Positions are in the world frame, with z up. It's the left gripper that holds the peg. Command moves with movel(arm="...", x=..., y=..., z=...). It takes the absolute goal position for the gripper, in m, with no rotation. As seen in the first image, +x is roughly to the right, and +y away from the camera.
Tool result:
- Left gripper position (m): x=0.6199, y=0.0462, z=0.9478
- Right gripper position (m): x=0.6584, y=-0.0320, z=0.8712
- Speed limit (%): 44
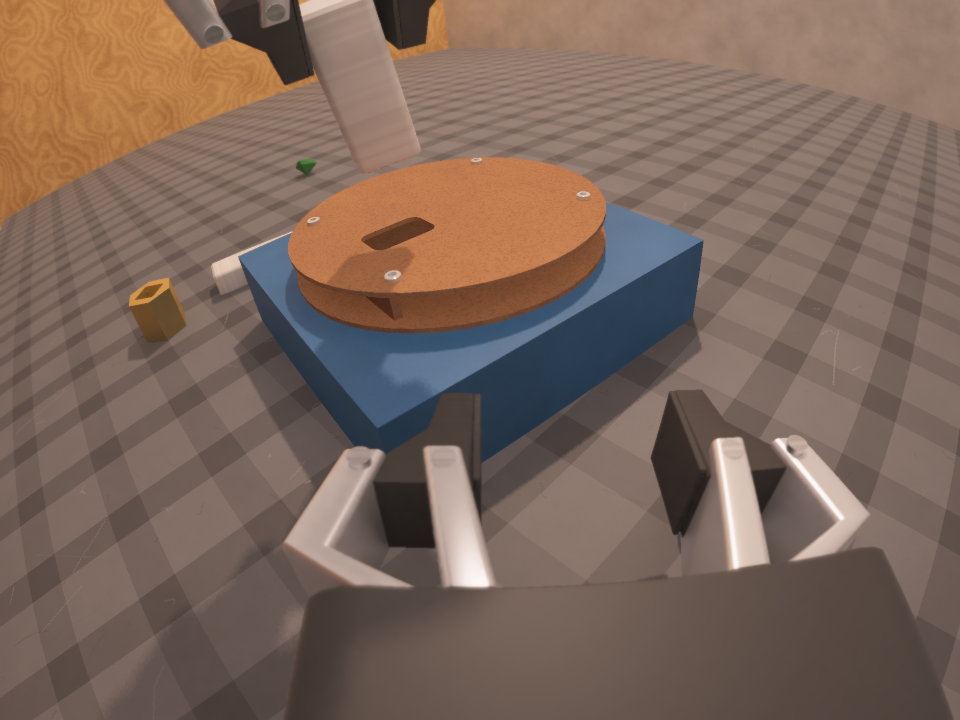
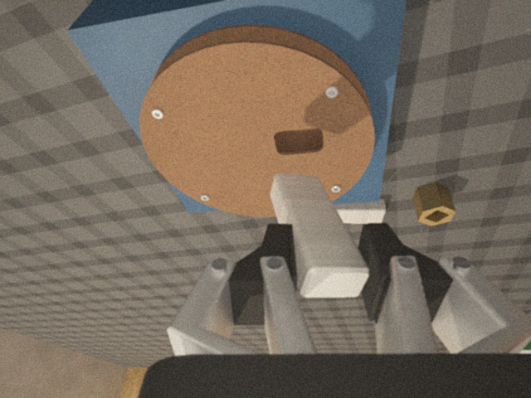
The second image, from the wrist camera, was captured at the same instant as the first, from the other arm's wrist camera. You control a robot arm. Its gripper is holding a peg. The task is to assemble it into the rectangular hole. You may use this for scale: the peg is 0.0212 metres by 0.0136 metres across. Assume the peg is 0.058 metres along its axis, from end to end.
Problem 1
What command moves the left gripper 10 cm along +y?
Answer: movel(arm="left", x=0.6199, y=0.1462, z=0.9478)
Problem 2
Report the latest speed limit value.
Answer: 44%
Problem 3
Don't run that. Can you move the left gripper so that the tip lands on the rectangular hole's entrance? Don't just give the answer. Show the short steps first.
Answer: Now at x=0.6199, y=0.0462, z=0.9478
Move by x=-0.0018, y=-0.0009, z=-0.0283
x: 0.6199 - 0.0018 = 0.6181
y: 0.0462 - 0.0009 = 0.0453
z: 0.9478 - 0.0283 = 0.9195
=> movel(arm="left", x=0.6181, y=0.0453, z=0.9195)
